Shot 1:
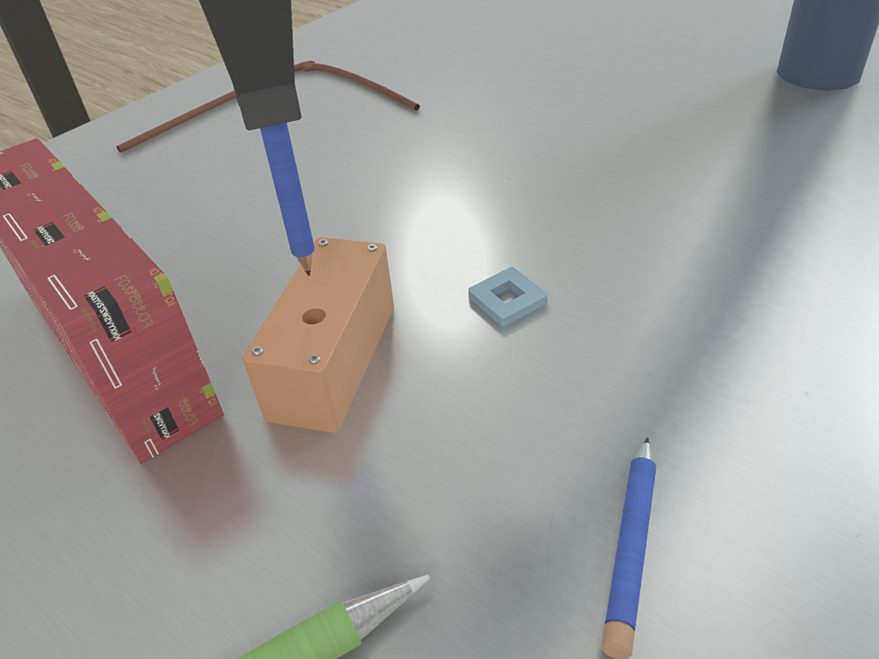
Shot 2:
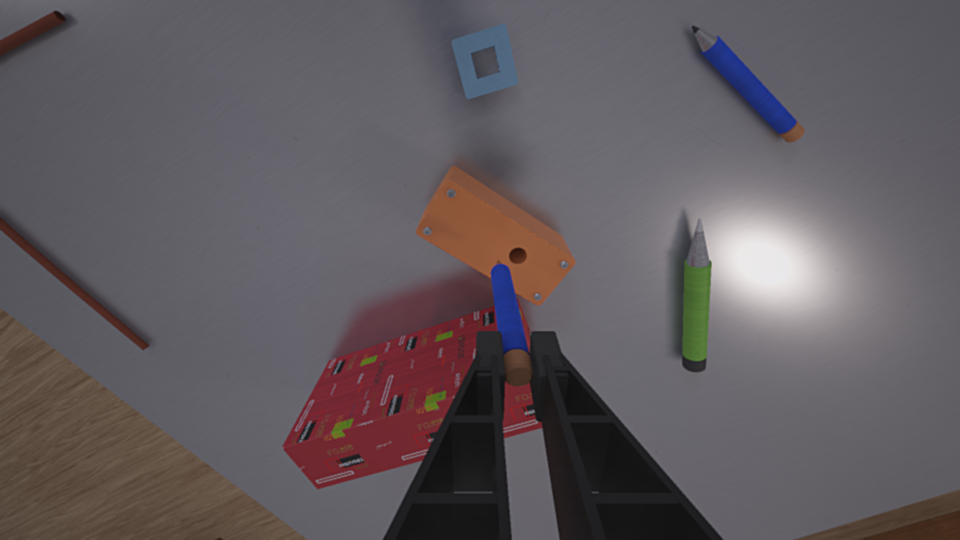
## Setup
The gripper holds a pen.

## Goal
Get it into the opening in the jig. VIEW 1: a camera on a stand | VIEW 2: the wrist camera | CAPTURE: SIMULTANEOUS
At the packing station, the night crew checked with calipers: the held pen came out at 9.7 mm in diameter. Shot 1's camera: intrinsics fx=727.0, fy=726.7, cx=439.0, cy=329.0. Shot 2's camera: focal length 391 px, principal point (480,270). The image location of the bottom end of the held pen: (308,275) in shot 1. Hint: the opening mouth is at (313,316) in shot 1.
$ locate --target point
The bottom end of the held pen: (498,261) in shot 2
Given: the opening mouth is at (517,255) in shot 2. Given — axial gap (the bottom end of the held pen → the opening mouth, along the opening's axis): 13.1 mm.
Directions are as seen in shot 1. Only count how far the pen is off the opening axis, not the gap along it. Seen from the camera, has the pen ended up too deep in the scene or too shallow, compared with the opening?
Too deep
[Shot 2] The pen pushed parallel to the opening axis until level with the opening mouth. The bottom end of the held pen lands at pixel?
(497,251)
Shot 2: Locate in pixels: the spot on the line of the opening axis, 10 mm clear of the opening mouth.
(519,263)
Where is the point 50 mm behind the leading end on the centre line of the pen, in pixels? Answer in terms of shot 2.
(507,311)
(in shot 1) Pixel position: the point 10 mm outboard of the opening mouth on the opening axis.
(309,298)
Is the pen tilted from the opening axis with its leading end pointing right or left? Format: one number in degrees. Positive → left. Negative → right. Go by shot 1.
0
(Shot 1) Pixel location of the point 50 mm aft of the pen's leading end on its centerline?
(285,174)
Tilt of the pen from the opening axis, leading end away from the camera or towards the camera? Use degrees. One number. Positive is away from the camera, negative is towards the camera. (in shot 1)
2
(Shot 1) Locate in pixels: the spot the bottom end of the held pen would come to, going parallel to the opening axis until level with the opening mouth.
(314,298)
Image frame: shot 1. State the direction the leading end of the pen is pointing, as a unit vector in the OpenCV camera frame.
[0.05, 0.71, 0.70]
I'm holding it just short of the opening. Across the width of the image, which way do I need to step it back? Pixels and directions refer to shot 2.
To the right.
